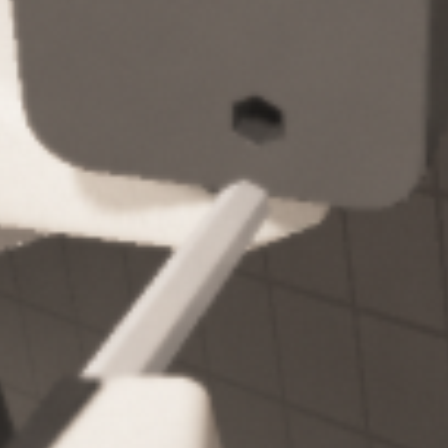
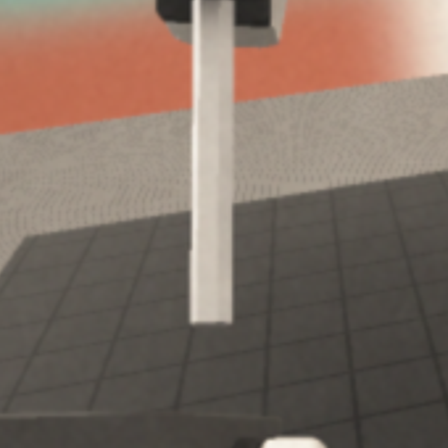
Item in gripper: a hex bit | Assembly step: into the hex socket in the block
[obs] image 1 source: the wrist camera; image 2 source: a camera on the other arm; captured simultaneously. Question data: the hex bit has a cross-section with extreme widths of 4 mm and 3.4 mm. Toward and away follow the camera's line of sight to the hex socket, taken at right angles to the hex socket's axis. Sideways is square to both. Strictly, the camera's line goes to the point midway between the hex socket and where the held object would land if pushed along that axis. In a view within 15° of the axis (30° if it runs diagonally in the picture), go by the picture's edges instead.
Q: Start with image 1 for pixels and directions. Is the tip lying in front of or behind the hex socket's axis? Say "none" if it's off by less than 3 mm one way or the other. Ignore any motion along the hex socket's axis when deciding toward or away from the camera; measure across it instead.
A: none
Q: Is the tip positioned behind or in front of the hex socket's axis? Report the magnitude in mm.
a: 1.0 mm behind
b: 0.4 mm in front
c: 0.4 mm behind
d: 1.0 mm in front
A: a
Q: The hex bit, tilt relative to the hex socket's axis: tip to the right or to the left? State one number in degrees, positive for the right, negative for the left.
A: 0
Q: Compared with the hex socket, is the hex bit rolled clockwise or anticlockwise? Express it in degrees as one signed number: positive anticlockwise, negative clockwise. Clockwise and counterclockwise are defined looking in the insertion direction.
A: 7
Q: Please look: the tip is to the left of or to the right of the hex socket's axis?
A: Right
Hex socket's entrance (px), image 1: [257, 122]
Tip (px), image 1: [247, 201]
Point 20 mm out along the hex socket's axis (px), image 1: [167, 235]
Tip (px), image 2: [211, 325]
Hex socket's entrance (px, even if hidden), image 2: [176, 416]
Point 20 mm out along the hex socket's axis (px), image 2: [179, 215]
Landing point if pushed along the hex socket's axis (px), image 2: [210, 416]
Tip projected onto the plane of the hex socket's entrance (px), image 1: [283, 151]
